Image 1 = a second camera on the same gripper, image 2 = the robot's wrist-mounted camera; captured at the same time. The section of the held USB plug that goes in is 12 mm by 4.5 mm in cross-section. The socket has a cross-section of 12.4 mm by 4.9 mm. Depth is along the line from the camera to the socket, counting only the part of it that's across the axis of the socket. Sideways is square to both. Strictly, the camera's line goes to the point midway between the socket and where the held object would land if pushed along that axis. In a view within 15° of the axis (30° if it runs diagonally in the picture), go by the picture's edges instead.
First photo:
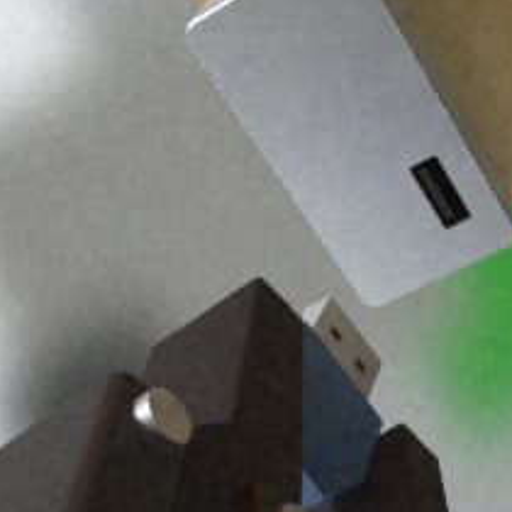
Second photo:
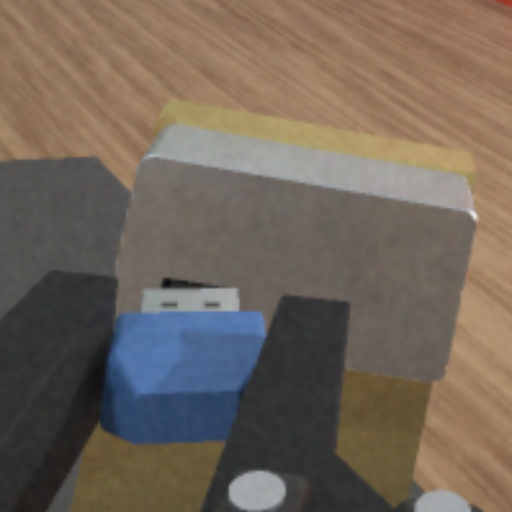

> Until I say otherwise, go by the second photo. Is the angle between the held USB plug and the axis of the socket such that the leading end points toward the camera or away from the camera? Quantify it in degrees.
Away, 7°
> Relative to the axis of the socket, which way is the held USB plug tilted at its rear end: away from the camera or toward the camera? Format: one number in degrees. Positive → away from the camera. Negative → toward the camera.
-7
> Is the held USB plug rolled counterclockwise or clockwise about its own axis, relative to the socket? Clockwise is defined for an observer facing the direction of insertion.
Counterclockwise
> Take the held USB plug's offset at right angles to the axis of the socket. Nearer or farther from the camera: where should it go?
farther
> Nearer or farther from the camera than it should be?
nearer
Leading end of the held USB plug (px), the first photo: (344,335)
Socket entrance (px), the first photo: (440,193)
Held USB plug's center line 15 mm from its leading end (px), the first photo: (315,396)
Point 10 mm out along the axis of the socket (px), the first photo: (441,222)
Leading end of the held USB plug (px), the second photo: (189,306)
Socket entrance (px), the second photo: (198,298)
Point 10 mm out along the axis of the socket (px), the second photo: (187,329)
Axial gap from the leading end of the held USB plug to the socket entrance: 31.9 mm
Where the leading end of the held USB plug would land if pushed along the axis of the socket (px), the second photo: (224,212)
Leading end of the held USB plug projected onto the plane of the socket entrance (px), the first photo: (359,225)
